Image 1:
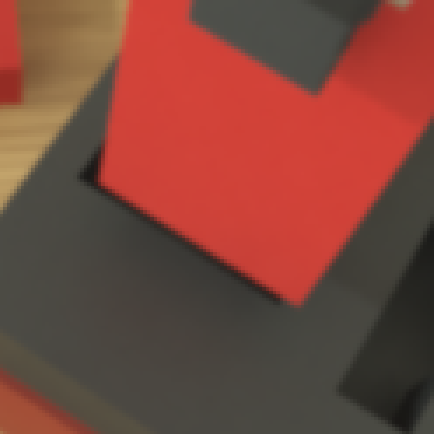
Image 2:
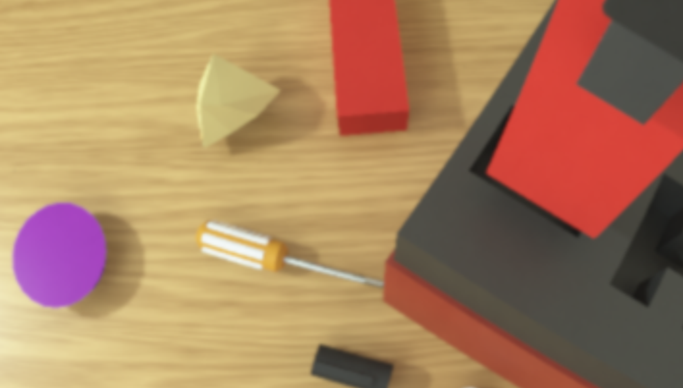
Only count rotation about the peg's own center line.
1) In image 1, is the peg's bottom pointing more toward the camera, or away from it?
Away

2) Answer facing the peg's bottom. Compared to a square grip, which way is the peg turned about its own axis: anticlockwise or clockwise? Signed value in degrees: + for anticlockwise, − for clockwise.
0
